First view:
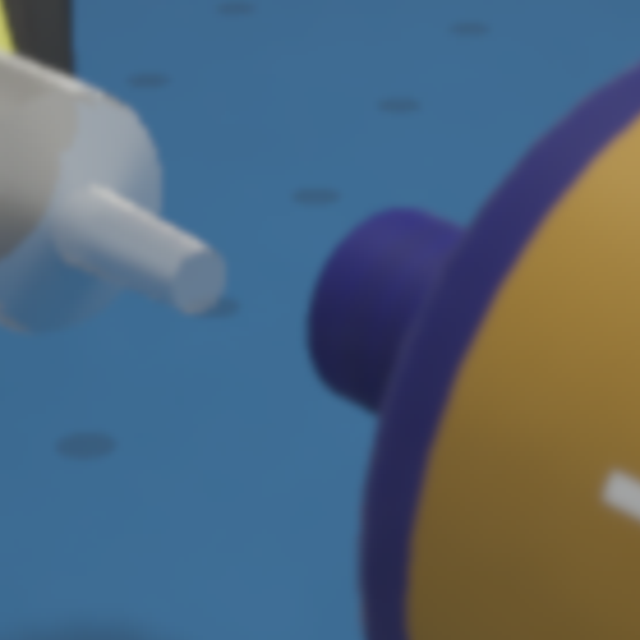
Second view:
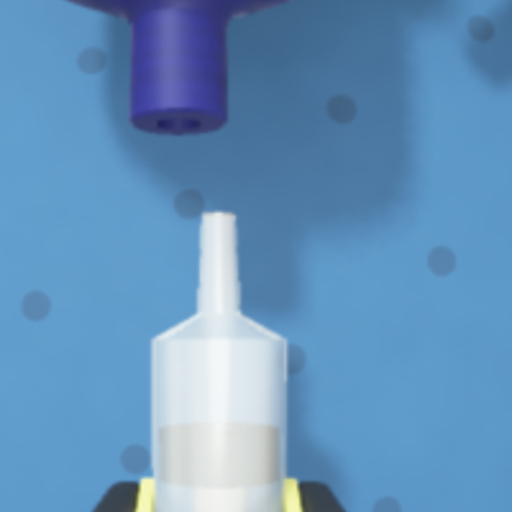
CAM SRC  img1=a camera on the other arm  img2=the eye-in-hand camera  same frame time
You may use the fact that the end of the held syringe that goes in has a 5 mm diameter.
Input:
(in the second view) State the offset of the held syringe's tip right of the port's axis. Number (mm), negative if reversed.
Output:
4.8
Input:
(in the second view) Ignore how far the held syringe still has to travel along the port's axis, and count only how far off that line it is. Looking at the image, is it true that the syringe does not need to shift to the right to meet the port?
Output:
Yes
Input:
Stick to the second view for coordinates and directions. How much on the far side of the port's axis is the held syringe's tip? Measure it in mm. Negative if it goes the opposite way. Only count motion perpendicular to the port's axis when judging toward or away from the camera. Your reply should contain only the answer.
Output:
0.8
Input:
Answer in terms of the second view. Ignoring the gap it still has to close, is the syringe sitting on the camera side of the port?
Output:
No
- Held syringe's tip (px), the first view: [199, 281]
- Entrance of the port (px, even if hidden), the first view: [381, 304]
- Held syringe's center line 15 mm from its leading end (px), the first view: [58, 212]
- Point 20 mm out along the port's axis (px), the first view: [175, 208]
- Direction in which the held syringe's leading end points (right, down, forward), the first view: [0.63, 0.38, -0.68]
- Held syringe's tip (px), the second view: [218, 215]
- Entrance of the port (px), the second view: [178, 124]
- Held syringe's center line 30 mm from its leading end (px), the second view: [219, 466]
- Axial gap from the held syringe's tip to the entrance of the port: 11.1 mm
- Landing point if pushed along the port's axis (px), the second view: [218, 125]
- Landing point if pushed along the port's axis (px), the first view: [317, 339]
